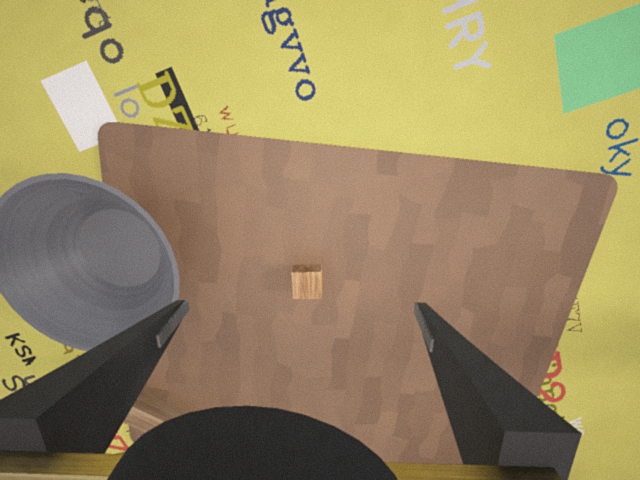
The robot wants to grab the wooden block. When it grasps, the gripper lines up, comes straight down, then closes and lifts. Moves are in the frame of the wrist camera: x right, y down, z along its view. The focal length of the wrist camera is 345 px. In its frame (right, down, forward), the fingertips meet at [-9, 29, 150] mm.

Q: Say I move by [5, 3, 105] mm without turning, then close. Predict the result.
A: It's held firmly, and lifts cleanly.

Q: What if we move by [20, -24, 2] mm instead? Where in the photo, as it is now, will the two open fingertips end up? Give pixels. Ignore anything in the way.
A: [235, 250] and [459, 251]

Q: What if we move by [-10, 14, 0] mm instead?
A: [167, 337] and [391, 340]

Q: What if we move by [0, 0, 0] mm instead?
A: [188, 304] and [414, 307]

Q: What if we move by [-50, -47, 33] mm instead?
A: [120, 205] and [302, 205]

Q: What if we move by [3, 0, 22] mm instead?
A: [212, 296] and [408, 298]

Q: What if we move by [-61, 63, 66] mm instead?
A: [132, 385] and [286, 388]

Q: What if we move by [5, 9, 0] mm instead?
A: [201, 325] and [426, 328]

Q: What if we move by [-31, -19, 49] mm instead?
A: [166, 255] and [335, 256]
